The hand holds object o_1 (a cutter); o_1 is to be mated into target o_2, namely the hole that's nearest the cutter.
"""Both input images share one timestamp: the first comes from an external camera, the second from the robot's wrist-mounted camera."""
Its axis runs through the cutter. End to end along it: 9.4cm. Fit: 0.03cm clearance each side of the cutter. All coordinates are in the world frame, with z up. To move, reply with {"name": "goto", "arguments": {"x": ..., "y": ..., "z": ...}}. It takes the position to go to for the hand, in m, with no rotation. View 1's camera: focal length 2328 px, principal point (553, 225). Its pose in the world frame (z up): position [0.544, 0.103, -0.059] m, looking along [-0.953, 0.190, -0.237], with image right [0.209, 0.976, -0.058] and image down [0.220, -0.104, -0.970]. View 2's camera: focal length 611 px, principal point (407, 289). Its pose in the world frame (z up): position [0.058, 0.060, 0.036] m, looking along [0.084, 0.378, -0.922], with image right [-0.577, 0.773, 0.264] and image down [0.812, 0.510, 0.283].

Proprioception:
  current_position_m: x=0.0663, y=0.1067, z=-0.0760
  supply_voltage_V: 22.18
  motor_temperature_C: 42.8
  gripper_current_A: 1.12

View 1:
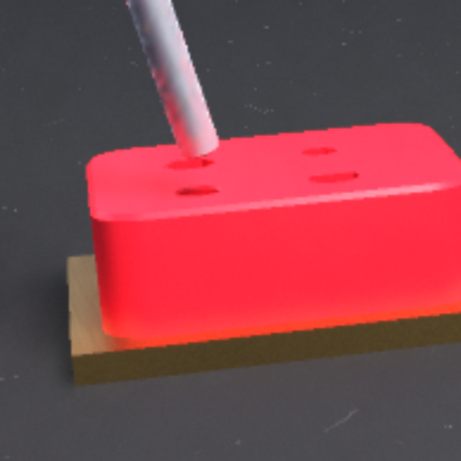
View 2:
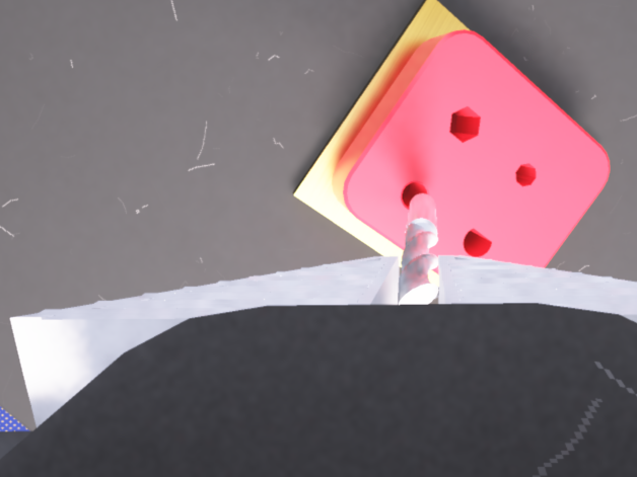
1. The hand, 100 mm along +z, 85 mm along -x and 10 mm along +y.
{"name": "goto", "arguments": {"x": -0.0187, "y": 0.1167, "z": 0.0240}}
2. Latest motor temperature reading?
42.8 C
